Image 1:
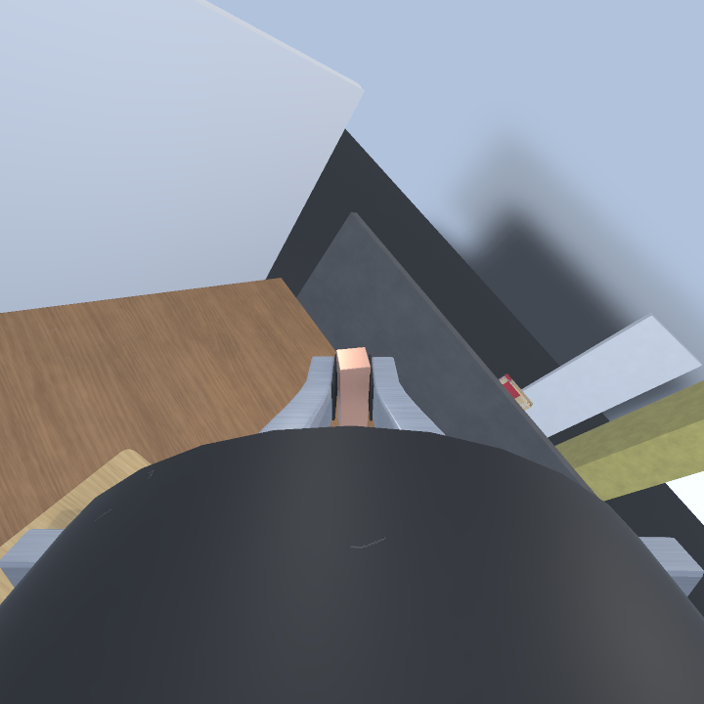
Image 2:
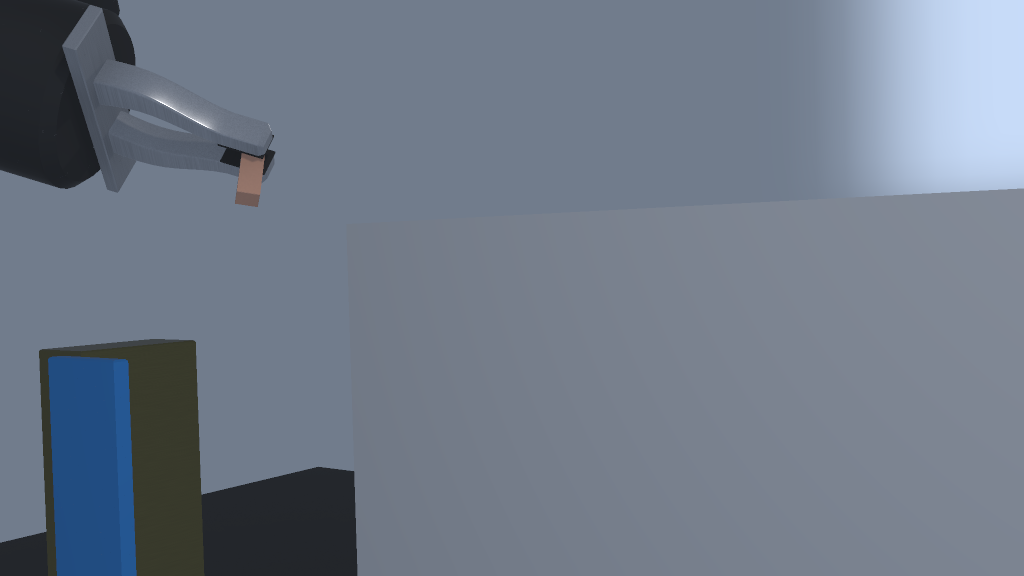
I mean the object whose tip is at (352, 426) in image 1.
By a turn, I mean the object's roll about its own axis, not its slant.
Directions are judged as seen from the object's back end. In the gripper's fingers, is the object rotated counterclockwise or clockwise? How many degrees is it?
10° counterclockwise
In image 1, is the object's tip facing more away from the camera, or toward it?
Away
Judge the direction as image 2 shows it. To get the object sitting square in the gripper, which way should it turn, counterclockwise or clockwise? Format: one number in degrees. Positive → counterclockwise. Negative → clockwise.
10
